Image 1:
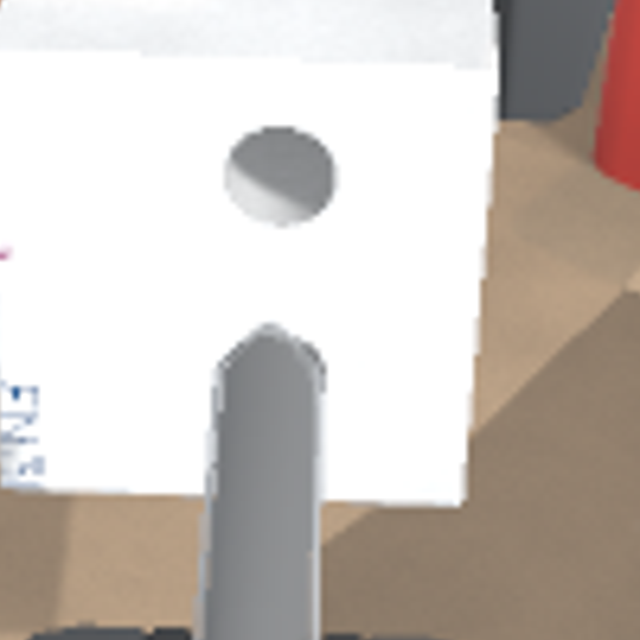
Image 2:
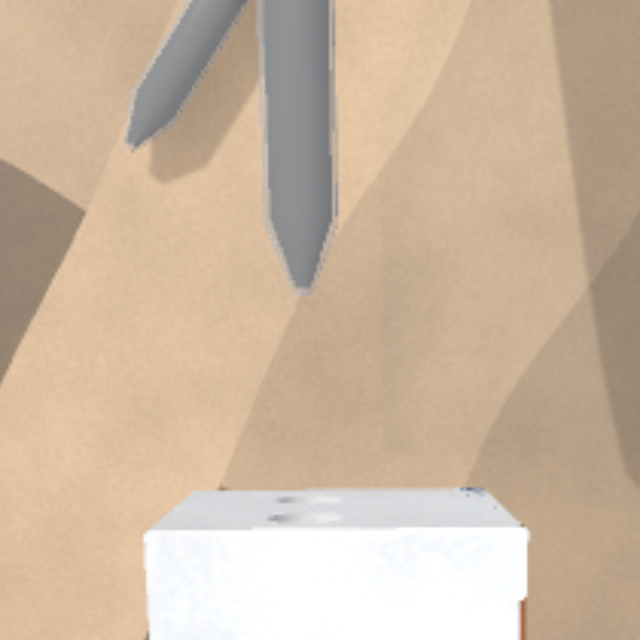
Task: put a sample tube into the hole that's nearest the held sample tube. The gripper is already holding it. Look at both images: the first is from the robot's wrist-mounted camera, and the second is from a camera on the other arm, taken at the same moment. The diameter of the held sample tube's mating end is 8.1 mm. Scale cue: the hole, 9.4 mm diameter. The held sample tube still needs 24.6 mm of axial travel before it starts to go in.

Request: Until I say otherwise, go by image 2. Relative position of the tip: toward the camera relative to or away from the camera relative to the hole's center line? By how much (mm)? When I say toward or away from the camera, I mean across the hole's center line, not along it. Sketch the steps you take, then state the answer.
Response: Image 2: tip at (303, 295), hole at (306, 517)
Image 1: tip at (270, 332), hole at (280, 177)
Let g be the gap along the axis, d the offset away from image 2's camera, and s the offset to the right in image 2
s ≈ 0.1 mm
In image 2 it looks 24.5 mm out along the axis: 0.99 g + 0.12 d = 24.5
In image 1 it looks 11.7 mm out along the axis: 0.47 g + 0.88 d + 0.05 s = 11.7
Solving: g = 24.7 mm, d = 0.1 mm
So: 0.1 mm away
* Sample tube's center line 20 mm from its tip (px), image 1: (263, 480)
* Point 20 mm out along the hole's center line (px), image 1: (273, 298)
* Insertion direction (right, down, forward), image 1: [0.01, -0.61, 0.79]
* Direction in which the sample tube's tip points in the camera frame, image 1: [0.01, -0.61, 0.79]
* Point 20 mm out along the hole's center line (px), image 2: (302, 338)
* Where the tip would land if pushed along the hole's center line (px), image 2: (308, 517)
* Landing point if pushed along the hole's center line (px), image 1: (278, 180)
